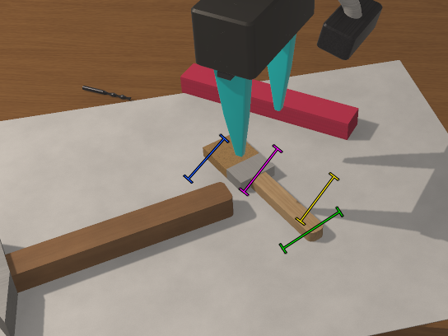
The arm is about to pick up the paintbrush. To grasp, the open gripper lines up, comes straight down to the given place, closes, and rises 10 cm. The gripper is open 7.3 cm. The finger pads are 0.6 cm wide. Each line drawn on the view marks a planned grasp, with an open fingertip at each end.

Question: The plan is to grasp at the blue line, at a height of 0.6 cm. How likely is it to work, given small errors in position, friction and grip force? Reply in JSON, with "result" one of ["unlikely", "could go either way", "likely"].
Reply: {"result": "unlikely"}
